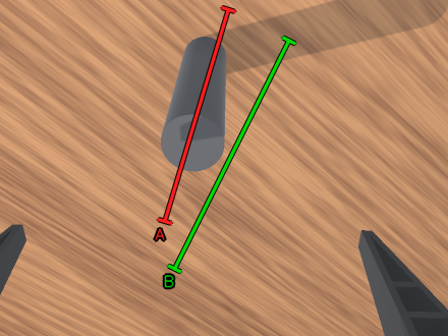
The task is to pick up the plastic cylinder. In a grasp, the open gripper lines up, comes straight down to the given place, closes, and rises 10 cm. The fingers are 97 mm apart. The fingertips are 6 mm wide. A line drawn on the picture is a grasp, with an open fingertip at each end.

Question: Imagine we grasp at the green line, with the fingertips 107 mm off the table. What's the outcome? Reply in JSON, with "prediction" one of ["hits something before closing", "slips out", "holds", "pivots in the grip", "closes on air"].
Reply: {"prediction": "closes on air"}
